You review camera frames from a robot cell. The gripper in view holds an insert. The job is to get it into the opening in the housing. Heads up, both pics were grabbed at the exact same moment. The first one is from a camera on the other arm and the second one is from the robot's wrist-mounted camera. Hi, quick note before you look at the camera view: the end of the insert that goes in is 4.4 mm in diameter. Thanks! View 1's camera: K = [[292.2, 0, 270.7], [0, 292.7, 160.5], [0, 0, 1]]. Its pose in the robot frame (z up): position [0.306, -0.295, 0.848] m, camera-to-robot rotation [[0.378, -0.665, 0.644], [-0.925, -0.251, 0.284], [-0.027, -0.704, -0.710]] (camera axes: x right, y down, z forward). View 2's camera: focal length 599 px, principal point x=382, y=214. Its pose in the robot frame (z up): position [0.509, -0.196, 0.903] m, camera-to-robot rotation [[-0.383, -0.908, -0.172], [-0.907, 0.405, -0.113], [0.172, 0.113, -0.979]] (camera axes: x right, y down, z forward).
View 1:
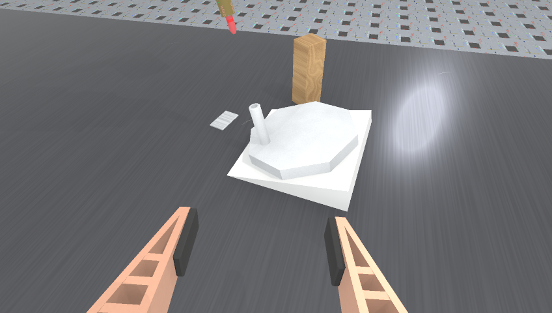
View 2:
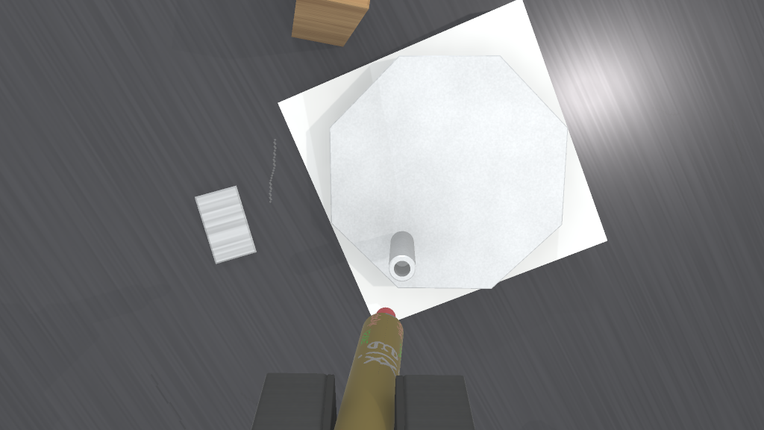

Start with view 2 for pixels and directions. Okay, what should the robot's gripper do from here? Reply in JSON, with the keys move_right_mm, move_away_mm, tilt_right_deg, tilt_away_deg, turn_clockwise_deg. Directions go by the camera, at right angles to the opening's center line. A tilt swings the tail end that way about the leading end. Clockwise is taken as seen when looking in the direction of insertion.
{"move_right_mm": 3.6, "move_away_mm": 4.3, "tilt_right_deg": 2, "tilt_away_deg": 0, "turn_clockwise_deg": 0}
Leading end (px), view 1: x=234, y=33
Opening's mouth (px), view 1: x=254, y=106
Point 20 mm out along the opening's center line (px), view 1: x=246, y=80
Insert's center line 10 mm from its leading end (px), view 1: x=228, y=16
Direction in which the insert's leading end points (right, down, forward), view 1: [0.26, 0.76, 0.60]
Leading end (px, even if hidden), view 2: x=386, y=313
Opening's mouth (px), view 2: x=402, y=268
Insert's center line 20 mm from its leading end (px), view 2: x=379, y=351
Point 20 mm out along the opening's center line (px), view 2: x=402, y=290
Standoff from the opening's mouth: 49 mm
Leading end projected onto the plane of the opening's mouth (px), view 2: x=390, y=254
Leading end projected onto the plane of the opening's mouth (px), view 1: x=255, y=102
